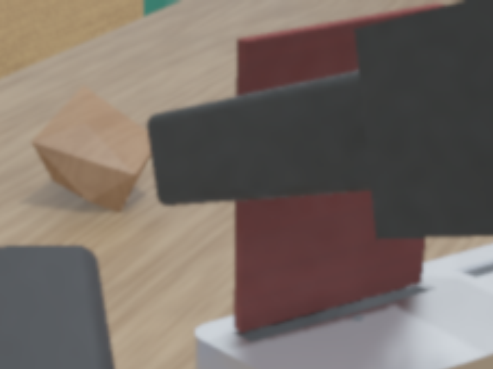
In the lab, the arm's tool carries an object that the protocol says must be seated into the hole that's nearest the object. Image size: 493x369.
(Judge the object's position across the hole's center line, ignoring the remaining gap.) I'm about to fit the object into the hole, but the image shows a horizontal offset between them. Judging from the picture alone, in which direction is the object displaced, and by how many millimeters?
Left, 2 mm.
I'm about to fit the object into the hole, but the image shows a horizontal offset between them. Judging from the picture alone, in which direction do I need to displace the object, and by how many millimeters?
Right, 2 mm.
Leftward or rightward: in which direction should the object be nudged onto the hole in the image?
Rightward
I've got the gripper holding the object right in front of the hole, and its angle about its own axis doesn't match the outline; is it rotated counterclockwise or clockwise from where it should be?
It's rotated 3° clockwise from where it should be.
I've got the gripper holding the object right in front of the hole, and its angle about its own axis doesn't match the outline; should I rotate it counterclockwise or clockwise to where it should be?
Rotate it 3° counterclockwise.
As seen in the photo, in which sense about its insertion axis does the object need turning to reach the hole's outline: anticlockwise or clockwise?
anticlockwise
